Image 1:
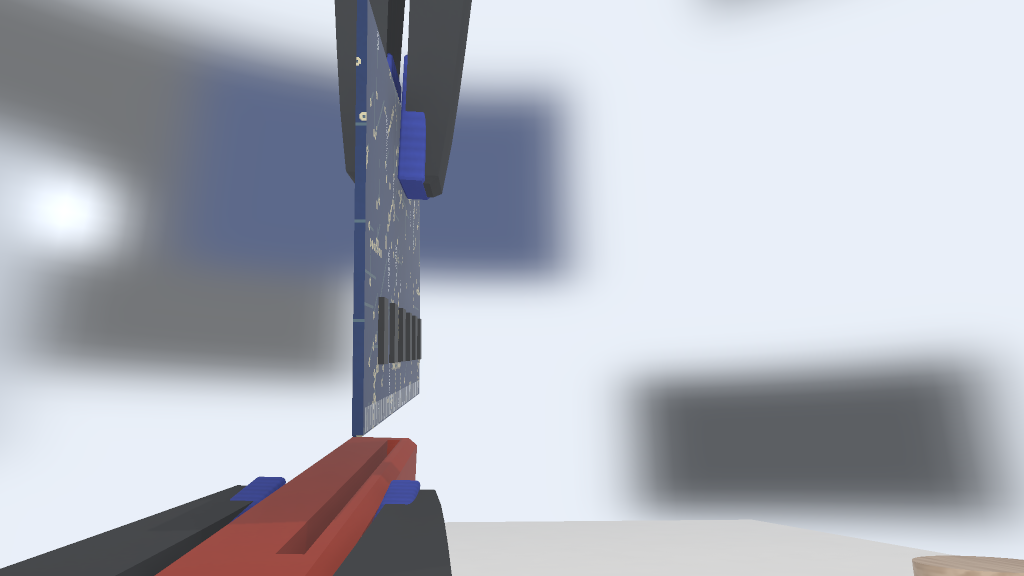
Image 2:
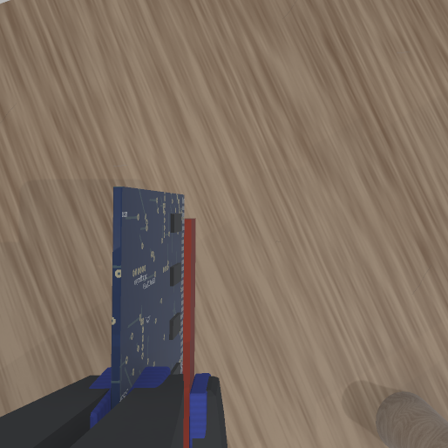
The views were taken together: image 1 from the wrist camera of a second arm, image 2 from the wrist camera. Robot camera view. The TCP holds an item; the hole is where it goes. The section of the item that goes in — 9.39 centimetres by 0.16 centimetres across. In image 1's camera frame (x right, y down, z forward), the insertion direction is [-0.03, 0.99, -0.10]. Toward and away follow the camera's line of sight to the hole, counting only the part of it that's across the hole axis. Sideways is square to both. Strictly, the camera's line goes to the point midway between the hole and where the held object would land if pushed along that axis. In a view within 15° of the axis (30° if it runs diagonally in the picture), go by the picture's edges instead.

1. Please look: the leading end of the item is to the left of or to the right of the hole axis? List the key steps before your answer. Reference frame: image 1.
Leading end at (397, 408), hole at (362, 474)
Gap along the axis ≈ 11.3 mm
Pushed straight in, it lands at (394, 461)
Its miss has a component of 31.3 px right
Scale that way ≈ 5.05 px/mm
Offset = 31.3 / 5.05 = 6.2 mm
Answer: right
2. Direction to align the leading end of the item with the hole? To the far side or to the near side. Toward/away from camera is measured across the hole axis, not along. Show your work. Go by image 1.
Image 1: leading end at (397, 408), hole at (362, 474)
Image 2: leading end at (180, 351), hole at (171, 389)
Let g be the gap along the axis, d the offset away from image 1's camera, and s the offset to the right in image 1
s ≈ 6.2 mm
In image 1 it looks 13.7 mm out along the axis: 0.98 g + 0.19 d = 13.7
In image 2 it looks -10.7 mm out along the axis: 0.33 g - 0.8 d - 0.5 s = -10.7
Solving: g = 11.2 mm, d = 14.1 mm
Answer: near side
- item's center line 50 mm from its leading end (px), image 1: (398, 180)
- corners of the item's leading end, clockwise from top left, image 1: (354, 434), (413, 394), (418, 394), (365, 434)
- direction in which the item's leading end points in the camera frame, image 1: [0.01, 1.00, -0.10]
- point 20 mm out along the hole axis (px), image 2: (160, 412)
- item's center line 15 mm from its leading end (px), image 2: (170, 365)
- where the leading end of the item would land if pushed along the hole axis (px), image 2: (185, 342)
